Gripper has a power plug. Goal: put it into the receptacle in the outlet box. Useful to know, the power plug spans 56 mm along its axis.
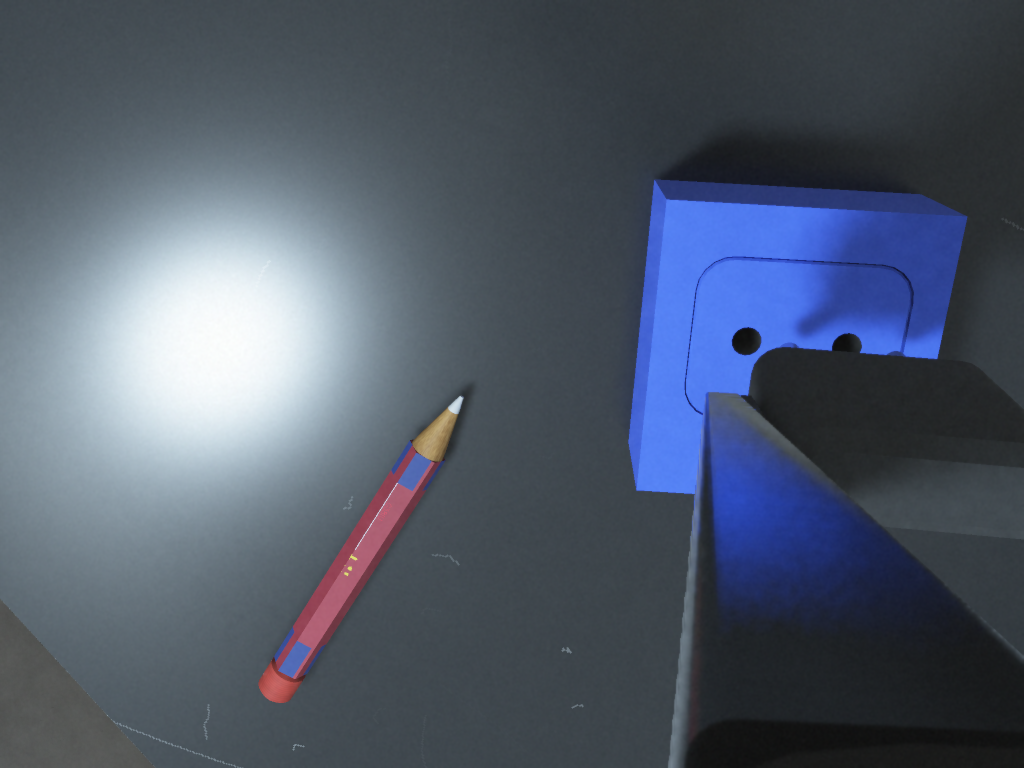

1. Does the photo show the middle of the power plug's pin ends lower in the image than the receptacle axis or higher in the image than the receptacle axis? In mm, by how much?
0 mm
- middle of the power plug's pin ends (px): [840, 357]
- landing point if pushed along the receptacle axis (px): [830, 344]
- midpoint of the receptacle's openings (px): [796, 344]
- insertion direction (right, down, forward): [0.04, -0.35, 0.94]
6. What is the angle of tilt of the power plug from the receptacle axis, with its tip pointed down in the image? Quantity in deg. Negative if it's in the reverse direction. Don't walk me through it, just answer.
0
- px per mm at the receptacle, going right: 5.3
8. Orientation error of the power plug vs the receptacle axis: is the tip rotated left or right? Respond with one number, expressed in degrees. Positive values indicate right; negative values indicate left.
3
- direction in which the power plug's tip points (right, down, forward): [0.09, -0.34, 0.93]
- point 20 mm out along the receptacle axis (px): [823, 380]
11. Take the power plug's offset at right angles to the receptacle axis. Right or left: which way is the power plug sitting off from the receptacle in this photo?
right
